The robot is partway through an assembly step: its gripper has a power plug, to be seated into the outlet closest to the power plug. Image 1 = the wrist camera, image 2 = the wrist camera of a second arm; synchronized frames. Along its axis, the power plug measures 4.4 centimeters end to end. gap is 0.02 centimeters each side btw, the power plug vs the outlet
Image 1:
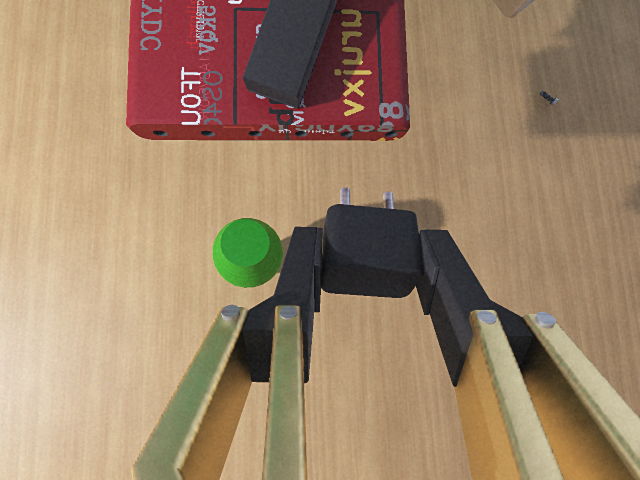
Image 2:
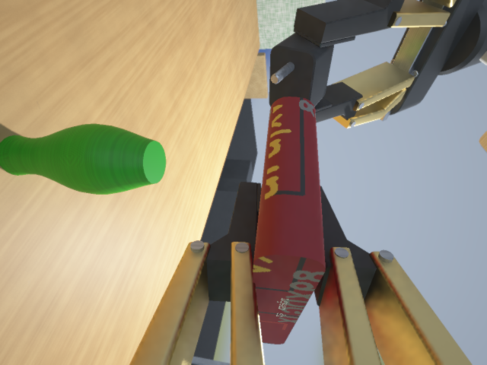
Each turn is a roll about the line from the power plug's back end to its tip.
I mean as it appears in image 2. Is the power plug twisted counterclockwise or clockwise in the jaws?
counterclockwise

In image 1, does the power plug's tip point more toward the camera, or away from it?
away

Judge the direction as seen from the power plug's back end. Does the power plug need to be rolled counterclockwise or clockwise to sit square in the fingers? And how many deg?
counterclockwise, 7°
